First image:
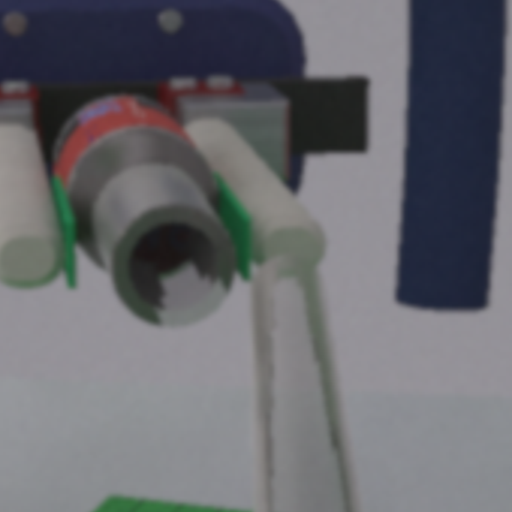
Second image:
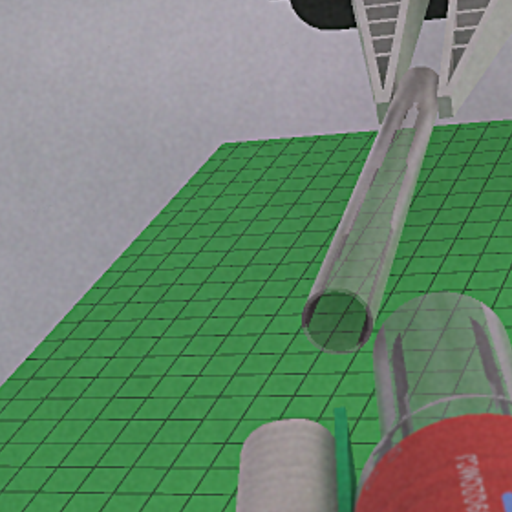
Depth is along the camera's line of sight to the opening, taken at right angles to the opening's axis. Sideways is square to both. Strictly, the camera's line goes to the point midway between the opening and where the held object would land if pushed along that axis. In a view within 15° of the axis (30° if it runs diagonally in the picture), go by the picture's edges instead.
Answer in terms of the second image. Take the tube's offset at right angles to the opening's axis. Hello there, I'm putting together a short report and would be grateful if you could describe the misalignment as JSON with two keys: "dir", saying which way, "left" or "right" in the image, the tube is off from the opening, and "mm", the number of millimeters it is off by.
{"dir": "left", "mm": 13.7}

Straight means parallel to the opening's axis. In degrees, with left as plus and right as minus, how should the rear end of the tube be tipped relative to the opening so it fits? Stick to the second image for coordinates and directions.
+9.0°

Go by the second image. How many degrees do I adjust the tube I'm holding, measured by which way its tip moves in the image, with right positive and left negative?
9.0°
